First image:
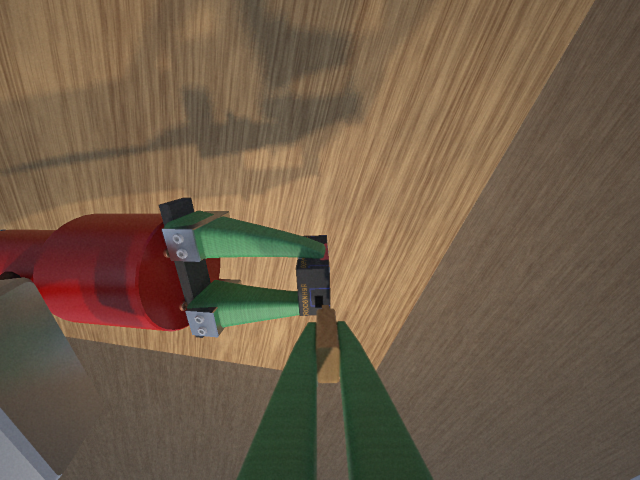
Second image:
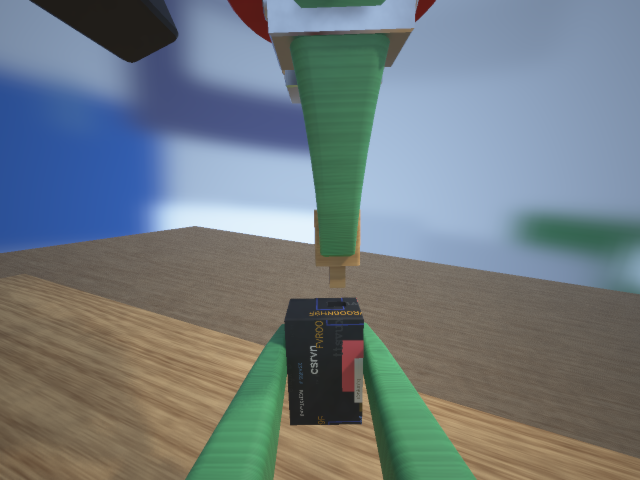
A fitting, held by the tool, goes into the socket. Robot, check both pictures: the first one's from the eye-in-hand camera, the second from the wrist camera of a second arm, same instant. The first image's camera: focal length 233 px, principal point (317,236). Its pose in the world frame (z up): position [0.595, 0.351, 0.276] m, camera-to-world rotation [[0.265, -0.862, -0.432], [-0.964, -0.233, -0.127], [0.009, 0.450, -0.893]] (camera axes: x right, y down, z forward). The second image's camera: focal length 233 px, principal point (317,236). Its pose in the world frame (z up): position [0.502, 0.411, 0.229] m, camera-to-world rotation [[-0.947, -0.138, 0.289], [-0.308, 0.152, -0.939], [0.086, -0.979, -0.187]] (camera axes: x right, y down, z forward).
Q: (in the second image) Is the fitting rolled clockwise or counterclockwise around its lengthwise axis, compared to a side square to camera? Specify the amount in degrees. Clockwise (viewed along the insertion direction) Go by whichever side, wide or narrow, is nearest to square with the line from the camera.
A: Hard to tell from this view: somewhere between 18.0 degrees clockwise and 12.0 degrees counterclockwise. A closer look or another angle would help.
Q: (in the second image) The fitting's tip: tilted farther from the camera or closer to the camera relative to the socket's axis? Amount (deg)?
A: 0.0 degrees
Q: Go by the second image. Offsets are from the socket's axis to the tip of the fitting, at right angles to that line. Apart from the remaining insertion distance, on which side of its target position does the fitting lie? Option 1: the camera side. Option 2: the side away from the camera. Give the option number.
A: 2
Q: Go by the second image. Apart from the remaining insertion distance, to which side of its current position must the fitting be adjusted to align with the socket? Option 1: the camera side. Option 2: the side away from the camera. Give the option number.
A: 1
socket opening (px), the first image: (319,301)
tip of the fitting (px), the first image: (325,310)
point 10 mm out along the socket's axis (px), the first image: (319,315)
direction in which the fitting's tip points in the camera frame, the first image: [0.01, -0.35, 0.94]
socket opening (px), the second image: (336,303)
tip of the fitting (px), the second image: (337,286)
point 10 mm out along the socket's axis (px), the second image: (336,279)
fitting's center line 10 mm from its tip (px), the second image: (337,261)
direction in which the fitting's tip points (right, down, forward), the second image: [0.02, 0.98, 0.20]
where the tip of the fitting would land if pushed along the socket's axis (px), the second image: (337,300)
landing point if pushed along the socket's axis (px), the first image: (325,302)
